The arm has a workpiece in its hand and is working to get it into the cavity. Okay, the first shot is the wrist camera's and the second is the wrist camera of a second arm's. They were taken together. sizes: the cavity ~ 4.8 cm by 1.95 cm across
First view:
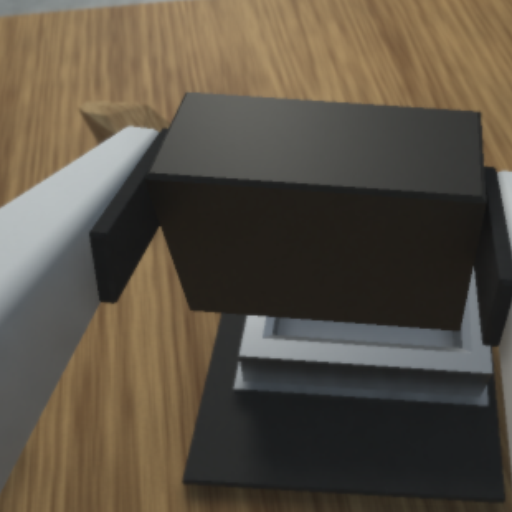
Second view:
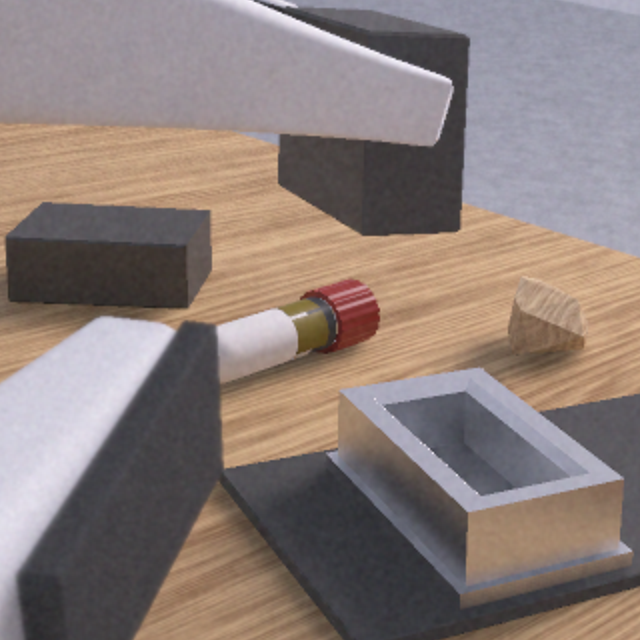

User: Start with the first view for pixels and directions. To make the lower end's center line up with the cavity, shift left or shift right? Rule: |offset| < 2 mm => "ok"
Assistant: right

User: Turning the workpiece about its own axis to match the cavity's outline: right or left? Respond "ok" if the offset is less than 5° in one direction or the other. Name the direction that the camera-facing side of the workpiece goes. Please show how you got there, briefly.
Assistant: Across its lower end, its midline runs from (209, 267) to (455, 286)
Matched to the cavity, that would run from (208, 272) to (455, 281)
So it's rolled about 2° left
So: ok

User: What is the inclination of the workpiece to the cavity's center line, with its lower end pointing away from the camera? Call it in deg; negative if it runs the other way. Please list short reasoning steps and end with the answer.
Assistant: Lower end at (331, 276)
30 mm back along its center line: (325, 166)
If it were straight, that would be at (338, 174)
The difference has a component of 7.2 px farther from the camera
At about 5.12 px/mm, that's 7.2 / 5.12 = 1.4 mm
Its back end leans asin(1.4 / 30) = 3° that way, so its lower end points closer to the camera
So: -3

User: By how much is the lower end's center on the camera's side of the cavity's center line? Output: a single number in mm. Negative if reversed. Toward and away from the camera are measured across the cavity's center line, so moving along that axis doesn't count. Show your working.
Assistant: The first view: lower end at (331, 276), cavity at (370, 301)
The second view: lower end at (364, 209), cavity at (474, 432)
Let g be the gap along the axis, d the offset away from the first view's camera, and s the offset to the right in the first view
s ≈ -9.0 mm
In the first view it looks 3.3 mm out along the axis: 0.47 g + 0.88 d + 0.05 s = 3.3
In the second view it looks 41.5 mm out along the axis: 0.91 g + 0.18 d - 0.37 s = 41.5
Solving: g = 46.0 mm, d = -20.3 mm
So: +20.3

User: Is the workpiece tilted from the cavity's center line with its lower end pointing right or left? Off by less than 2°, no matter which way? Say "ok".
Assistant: right

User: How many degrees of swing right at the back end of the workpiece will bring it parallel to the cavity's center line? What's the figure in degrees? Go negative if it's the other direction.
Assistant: +4
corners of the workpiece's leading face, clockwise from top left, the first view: (221, 230), (454, 247), (455, 329), (195, 309)
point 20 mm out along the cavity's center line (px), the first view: (377, 260)
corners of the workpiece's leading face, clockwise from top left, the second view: (282, 187), (365, 185), (455, 232), (363, 236)
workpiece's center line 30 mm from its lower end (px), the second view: (370, 50)
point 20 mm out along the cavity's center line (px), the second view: (478, 339)
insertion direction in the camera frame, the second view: [-0.08, 0.95, 0.31]
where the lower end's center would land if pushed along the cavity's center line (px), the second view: (361, 430)
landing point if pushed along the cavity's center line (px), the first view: (325, 377)
